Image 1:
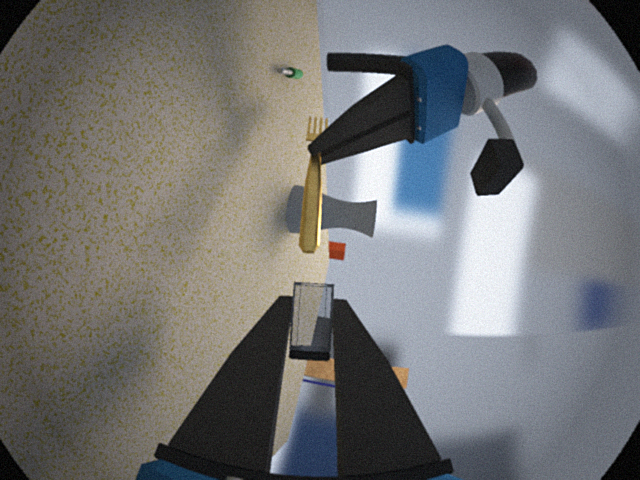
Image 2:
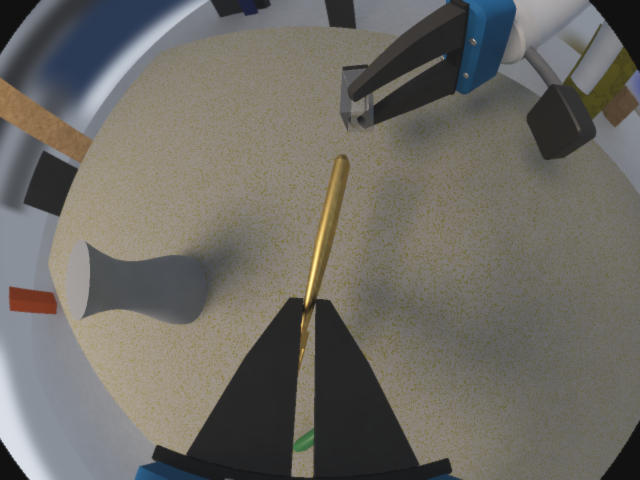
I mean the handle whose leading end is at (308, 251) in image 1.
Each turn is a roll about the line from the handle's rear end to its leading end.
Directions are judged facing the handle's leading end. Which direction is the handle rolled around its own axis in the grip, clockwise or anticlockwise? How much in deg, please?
24° clockwise

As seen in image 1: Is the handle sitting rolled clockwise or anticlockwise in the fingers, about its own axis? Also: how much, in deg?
24° clockwise

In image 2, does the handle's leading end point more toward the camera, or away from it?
Away
